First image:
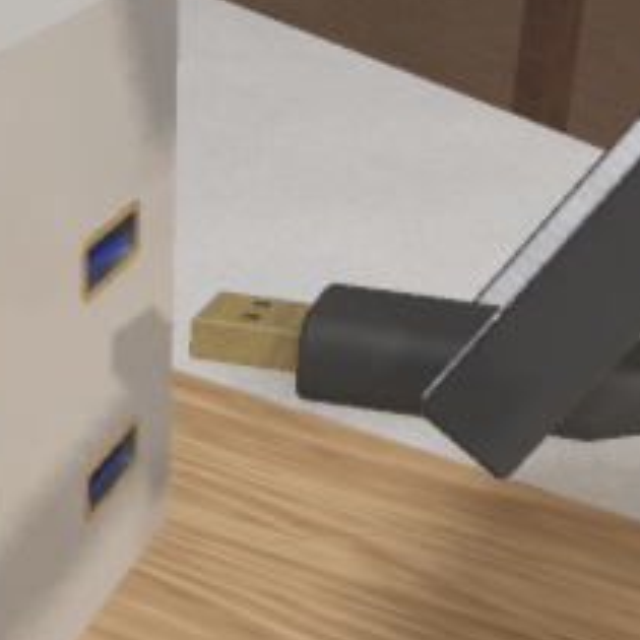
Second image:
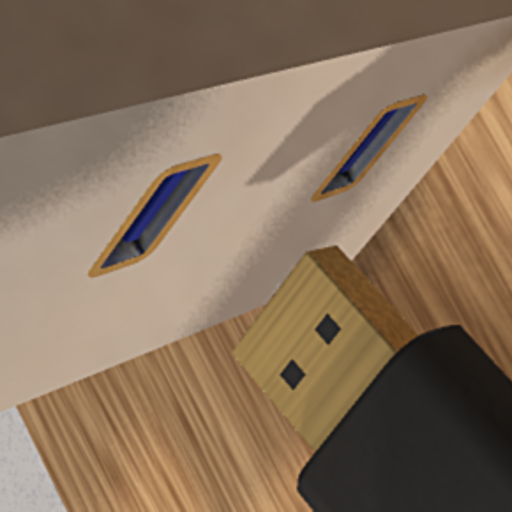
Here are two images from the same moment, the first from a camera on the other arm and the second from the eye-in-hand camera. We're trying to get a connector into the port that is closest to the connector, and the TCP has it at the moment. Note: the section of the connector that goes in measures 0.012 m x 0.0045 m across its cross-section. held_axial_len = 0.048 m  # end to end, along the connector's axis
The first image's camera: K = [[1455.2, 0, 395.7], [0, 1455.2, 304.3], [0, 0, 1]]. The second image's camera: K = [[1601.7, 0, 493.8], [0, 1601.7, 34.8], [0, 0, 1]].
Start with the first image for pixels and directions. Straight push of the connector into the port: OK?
No. Swing the connector's tail end 3.0° down in the image and 5.7° closer to the camera, pivoting on its tip. Roll it 10.6° counterclockwise, as seen from its tail end. Shift the connector 5.8 mm up in the image and 3.0 mm closer to the camera. Then slide it straight in.
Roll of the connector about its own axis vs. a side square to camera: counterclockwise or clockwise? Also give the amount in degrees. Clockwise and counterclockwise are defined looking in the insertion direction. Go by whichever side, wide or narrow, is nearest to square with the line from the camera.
17.1° counterclockwise
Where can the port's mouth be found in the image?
(111, 250)
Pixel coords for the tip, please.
(204, 323)
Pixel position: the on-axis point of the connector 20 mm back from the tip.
(386, 348)
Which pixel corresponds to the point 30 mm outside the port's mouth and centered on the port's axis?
(379, 300)
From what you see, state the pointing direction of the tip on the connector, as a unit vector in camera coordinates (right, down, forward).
[-0.99, -0.14, 0.10]
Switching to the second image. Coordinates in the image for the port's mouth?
(154, 216)
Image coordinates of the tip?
(282, 297)
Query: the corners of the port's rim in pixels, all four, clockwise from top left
(165, 175), (211, 161), (143, 254), (97, 269)
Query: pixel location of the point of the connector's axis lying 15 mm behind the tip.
(399, 431)
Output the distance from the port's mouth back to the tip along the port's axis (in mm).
10.8
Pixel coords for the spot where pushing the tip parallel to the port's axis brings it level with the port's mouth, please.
(210, 198)
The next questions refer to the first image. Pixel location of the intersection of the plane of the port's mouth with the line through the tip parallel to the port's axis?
(111, 304)
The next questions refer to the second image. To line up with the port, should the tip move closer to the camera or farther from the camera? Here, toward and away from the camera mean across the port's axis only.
Closer
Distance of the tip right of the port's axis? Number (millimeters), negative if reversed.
4.6
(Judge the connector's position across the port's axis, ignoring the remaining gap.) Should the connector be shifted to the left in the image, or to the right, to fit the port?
It should be shifted to the left.
